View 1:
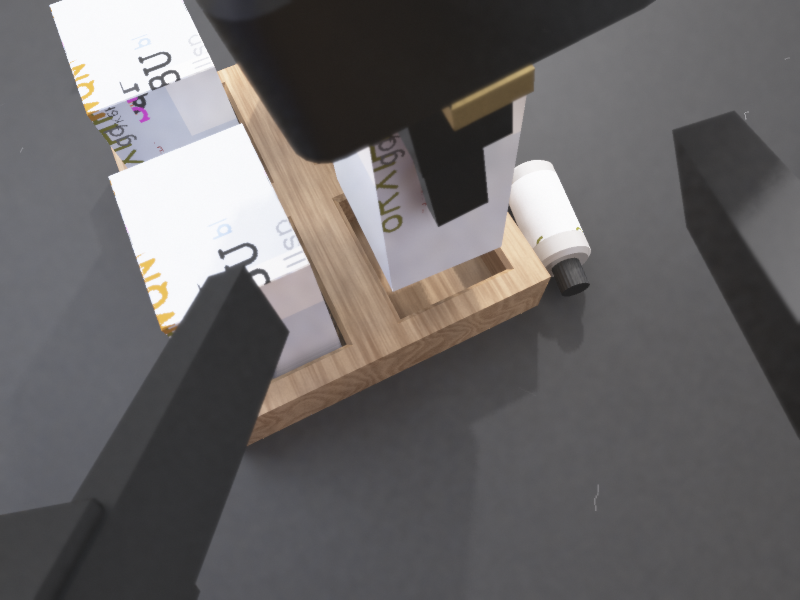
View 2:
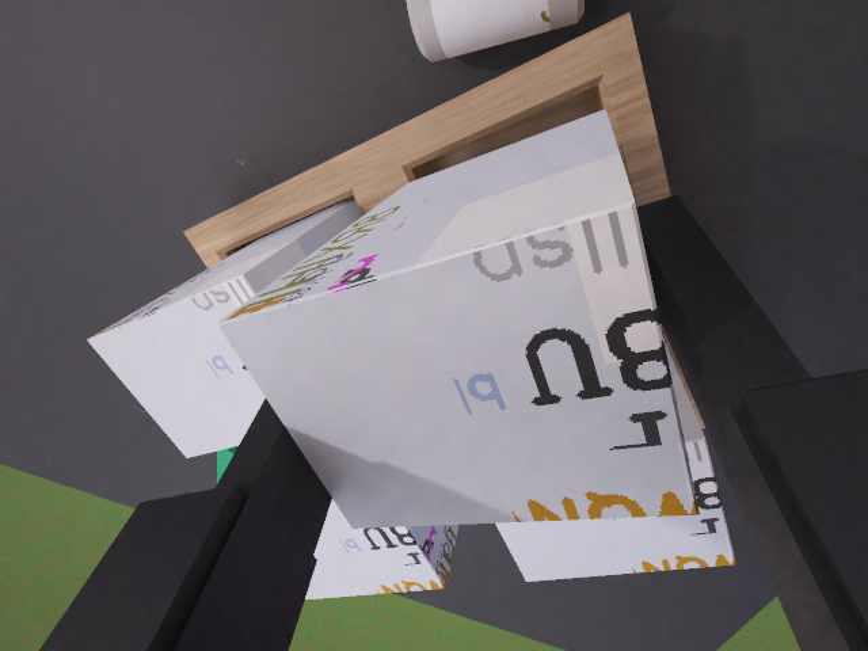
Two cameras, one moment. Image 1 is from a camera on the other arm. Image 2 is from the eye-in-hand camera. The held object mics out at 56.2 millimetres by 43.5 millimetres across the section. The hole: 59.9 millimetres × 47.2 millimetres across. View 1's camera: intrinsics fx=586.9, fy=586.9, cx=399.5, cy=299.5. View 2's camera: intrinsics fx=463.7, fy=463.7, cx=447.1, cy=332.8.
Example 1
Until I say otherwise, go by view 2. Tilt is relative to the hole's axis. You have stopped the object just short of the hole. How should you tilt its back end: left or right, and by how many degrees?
Right, 4°

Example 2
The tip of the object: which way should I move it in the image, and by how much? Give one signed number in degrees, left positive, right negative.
4°

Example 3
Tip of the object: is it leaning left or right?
Right.

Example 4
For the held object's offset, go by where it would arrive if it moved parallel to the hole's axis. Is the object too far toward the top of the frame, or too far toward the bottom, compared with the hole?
Too far toward the bottom

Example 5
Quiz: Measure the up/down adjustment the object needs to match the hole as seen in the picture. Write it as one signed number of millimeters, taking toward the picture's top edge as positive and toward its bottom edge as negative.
+1 mm

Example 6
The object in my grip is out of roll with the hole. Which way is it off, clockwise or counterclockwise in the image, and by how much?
Clockwise, by 2°.

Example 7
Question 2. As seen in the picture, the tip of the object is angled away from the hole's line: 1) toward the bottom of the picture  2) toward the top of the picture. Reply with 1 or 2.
2

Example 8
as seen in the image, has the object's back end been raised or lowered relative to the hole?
it's been lowered.

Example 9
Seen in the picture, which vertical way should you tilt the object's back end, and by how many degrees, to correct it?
Up, 2°
